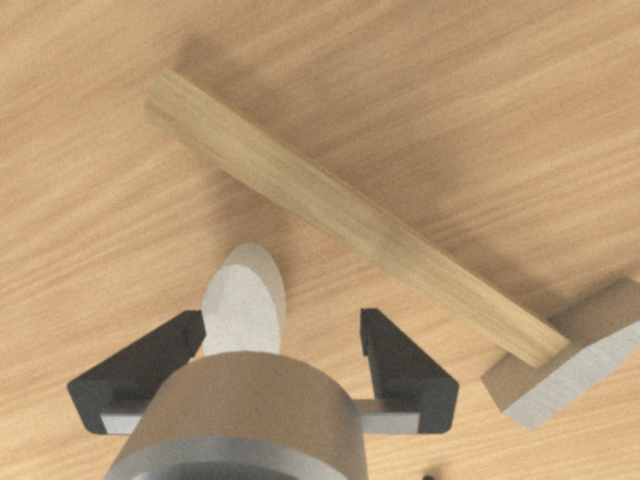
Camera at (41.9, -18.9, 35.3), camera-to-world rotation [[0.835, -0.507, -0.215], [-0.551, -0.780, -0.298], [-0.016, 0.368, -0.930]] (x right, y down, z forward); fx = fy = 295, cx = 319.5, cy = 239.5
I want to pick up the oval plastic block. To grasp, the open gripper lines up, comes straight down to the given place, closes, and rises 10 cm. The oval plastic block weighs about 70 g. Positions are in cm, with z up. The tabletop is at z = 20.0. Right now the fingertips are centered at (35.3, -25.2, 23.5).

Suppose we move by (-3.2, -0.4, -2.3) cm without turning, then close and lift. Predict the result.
It's held firmly, and lifts cleanly.

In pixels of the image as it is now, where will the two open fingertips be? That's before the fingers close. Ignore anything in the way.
(183, 327) and (311, 326)
